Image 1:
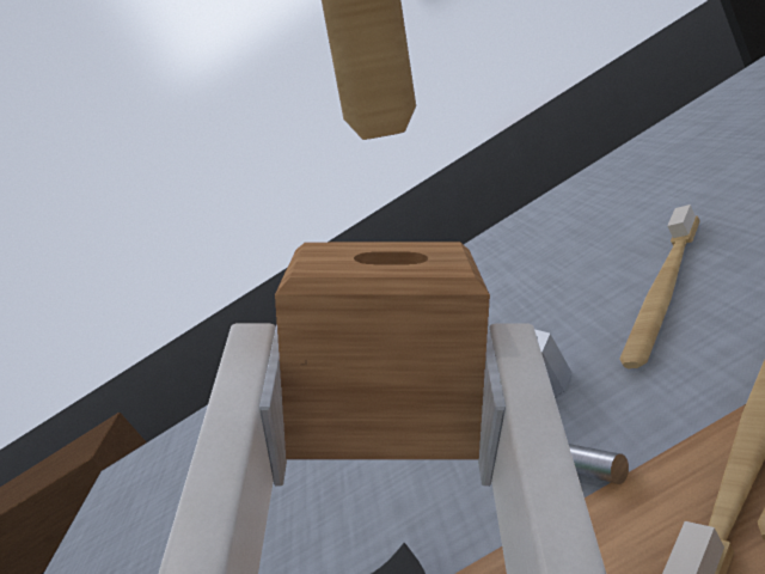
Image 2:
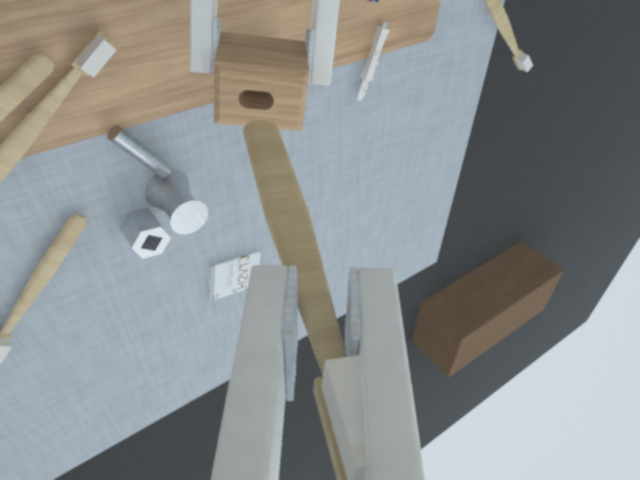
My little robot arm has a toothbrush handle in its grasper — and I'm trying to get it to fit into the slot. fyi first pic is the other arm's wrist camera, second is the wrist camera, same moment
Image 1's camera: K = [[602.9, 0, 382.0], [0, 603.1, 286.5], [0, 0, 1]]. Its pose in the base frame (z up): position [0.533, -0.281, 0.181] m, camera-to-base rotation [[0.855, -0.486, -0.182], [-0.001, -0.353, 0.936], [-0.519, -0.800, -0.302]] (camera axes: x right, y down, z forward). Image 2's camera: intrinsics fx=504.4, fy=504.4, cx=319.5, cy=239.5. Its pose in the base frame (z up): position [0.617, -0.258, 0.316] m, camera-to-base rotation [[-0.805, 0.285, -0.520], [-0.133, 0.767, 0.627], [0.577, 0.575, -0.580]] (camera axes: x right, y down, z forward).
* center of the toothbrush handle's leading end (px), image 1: (383, 135)
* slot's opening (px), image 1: (391, 258)
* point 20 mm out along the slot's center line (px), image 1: (391, 153)
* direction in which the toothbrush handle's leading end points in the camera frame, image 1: [0.17, 0.93, 0.33]
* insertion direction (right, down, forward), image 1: [0.00, 0.94, 0.35]
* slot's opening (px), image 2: (256, 100)
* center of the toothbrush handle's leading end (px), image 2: (259, 125)
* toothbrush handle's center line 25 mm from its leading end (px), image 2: (270, 161)
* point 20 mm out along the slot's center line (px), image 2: (255, 122)
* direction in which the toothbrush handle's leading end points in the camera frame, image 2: [-0.24, -0.65, 0.72]
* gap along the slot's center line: 23.2 mm
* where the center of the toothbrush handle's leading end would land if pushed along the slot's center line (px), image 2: (259, 98)
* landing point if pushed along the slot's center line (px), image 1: (383, 259)
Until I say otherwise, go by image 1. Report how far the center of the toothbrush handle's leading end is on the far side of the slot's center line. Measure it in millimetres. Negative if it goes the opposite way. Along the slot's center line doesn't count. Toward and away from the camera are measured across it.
-0.9
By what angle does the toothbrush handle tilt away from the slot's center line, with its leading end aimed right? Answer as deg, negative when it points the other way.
+10
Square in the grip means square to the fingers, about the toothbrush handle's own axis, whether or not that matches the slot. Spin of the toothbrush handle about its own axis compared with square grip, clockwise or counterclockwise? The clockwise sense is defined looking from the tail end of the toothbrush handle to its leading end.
clockwise
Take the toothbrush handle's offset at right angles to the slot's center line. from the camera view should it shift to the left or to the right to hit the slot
to the right
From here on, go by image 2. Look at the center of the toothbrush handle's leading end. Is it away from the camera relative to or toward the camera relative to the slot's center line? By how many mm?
0.8 mm toward
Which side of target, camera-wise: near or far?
Near.
